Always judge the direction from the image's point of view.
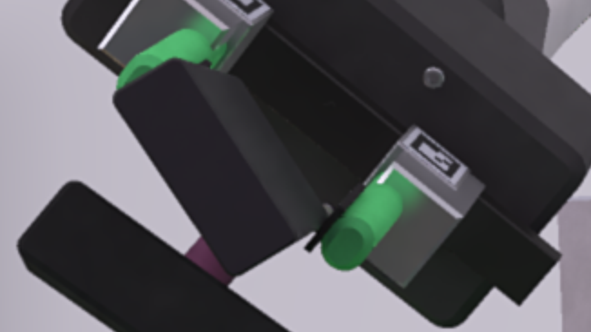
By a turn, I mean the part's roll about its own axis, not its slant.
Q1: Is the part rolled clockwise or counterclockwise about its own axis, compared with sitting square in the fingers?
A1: Clockwise
